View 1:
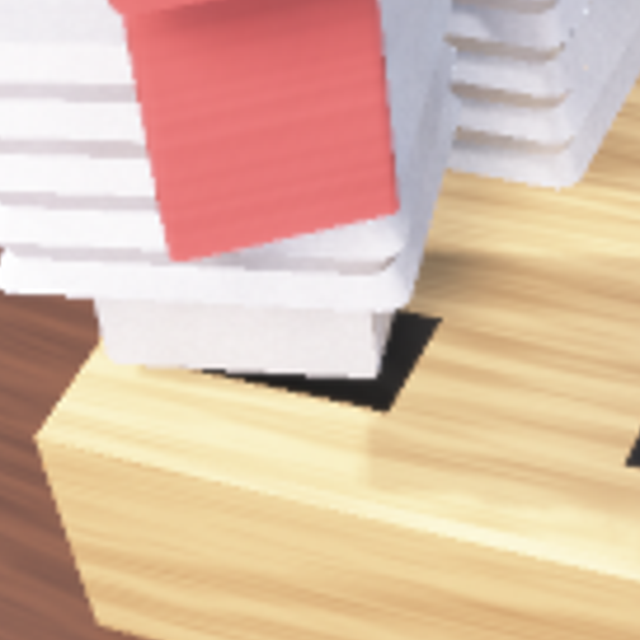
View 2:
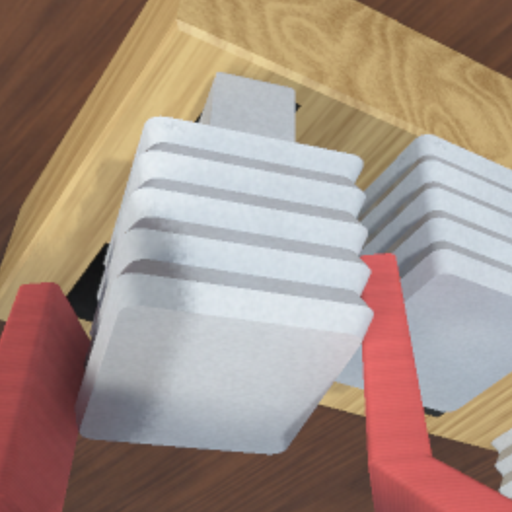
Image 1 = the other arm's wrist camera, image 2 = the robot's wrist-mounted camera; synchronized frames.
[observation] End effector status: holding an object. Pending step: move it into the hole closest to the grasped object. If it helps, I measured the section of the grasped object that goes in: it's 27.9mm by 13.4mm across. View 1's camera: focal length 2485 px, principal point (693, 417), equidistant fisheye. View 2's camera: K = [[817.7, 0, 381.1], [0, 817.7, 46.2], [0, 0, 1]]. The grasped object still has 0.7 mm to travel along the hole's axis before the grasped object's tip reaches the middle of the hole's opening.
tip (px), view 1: (257, 328)
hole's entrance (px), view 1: (287, 338)
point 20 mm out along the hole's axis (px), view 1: (256, 189)
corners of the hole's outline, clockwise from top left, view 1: (194, 268), (442, 318), (388, 413), (134, 357)
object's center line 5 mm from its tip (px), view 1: (250, 291)
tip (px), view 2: (235, 131)
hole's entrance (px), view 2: (227, 139)
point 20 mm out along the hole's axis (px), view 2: (216, 230)
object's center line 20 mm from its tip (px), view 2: (227, 225)
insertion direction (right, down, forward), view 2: [-0.06, -0.64, 0.76]
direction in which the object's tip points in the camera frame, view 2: [-0.07, -0.67, 0.74]
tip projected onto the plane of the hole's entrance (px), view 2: (235, 128)
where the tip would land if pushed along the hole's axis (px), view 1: (258, 332)

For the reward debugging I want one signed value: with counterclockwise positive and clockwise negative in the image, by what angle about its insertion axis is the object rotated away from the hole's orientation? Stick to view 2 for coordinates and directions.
13°

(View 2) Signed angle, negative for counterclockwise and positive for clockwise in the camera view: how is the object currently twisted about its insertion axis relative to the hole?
-13°

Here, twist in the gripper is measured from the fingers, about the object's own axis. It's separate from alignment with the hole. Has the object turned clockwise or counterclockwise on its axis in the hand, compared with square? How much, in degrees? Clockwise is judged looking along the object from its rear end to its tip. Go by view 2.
24° clockwise

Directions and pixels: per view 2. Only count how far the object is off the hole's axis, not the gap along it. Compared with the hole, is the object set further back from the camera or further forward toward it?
Further forward

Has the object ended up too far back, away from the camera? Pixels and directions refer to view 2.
No

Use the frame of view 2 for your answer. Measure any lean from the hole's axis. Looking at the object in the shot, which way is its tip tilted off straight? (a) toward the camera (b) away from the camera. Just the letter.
a

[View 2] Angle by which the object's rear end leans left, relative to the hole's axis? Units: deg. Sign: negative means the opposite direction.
-1

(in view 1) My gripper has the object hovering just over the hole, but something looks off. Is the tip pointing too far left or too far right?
Too far left.

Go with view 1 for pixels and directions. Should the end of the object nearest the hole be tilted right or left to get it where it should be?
right
